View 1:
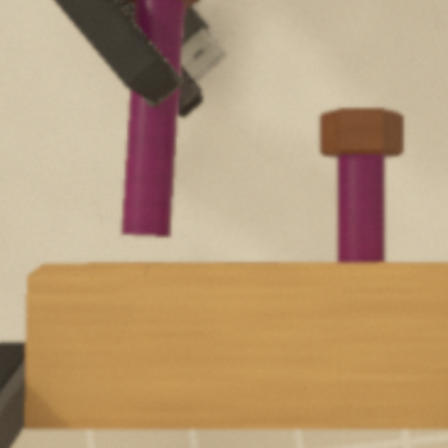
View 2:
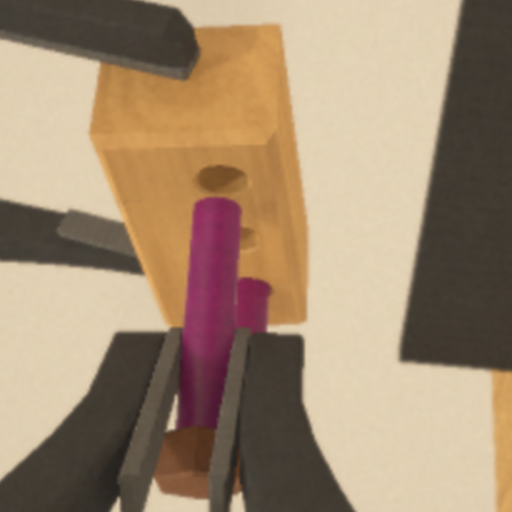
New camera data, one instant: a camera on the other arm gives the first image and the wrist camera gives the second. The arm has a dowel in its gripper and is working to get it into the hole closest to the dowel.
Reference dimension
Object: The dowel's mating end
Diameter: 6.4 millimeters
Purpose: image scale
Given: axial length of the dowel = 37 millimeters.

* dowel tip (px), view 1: (145, 236)
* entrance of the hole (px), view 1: (137, 262)
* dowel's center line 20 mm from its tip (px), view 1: (155, 84)
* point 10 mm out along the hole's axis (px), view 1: (138, 186)
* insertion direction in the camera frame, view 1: [0.00, 1.00, -0.04]
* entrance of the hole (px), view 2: (222, 182)
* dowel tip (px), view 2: (217, 209)
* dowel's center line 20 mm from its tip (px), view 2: (207, 351)
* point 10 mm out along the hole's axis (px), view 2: (217, 247)
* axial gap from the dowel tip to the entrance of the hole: 3 mm
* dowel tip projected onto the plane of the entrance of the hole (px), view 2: (219, 187)
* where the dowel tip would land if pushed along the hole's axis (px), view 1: (145, 262)
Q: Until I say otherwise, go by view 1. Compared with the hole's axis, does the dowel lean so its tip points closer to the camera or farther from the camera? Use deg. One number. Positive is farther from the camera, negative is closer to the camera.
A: 1
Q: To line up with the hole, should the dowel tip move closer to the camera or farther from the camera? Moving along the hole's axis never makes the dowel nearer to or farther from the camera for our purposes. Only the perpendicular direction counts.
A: farther
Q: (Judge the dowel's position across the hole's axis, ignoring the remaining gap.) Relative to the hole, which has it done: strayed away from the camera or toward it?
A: toward
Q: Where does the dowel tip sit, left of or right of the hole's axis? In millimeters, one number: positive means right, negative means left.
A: 1
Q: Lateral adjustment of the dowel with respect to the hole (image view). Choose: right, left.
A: Left
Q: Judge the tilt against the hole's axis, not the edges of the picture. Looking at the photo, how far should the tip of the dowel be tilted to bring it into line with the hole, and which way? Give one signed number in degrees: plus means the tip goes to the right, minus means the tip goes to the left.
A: 3°
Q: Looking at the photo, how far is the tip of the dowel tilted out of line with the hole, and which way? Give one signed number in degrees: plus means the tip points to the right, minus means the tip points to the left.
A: -3°
